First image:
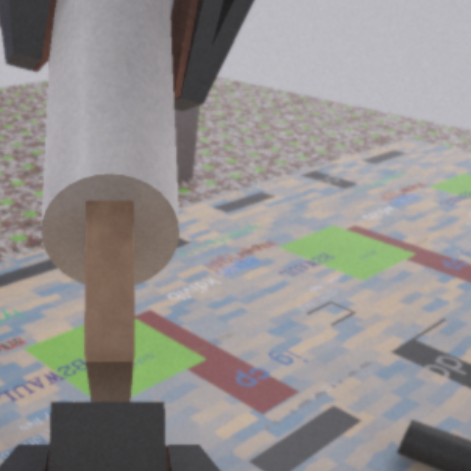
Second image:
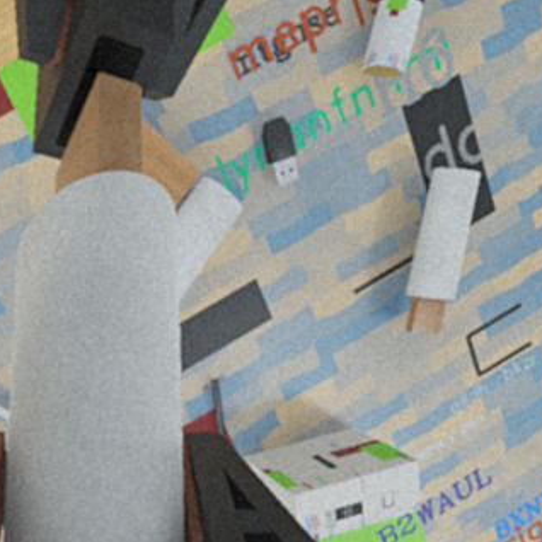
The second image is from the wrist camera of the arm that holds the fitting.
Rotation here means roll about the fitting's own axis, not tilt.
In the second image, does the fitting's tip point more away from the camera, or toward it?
away
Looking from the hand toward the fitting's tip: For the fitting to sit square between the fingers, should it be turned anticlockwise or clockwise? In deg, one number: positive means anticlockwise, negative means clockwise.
20
